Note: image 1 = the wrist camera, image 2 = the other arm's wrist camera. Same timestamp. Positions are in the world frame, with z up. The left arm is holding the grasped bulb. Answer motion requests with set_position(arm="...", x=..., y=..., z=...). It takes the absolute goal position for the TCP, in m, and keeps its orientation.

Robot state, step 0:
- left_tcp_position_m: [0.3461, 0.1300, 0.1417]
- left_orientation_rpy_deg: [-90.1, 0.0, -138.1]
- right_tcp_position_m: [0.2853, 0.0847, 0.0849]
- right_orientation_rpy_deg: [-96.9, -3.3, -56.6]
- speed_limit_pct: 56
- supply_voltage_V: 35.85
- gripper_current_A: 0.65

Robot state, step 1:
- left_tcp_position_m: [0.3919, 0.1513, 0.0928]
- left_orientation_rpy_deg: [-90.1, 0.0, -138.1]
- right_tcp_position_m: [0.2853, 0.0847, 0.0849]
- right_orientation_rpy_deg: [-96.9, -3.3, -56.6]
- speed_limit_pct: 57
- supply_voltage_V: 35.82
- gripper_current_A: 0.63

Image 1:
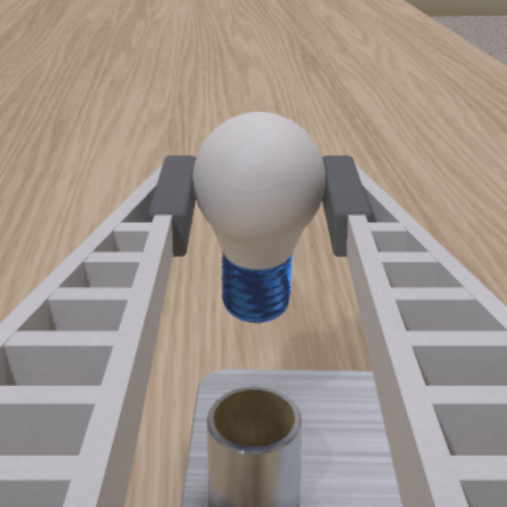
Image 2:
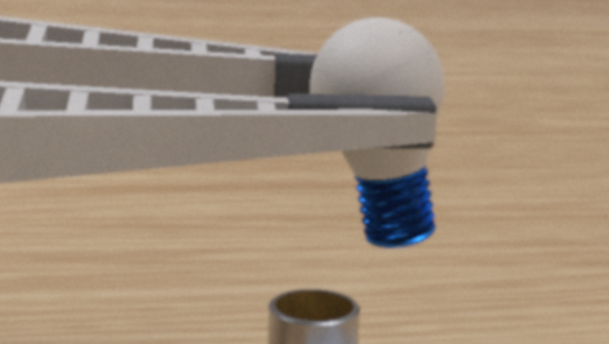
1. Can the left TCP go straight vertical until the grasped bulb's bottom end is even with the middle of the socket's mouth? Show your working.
Now at [0.3919, 0.1513, 0.0928]
Move by [0.0000, 0.0000, -0.0146]
x: 0.3919 + 0.0000 = 0.3919
y: 0.1513 + 0.0000 = 0.1513
z: 0.0928 - 0.0146 = 0.0782
Answer: set_position(arm="left", x=0.3919, y=0.1513, z=0.0782)
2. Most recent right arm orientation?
[-96.9, -3.3, -56.6]
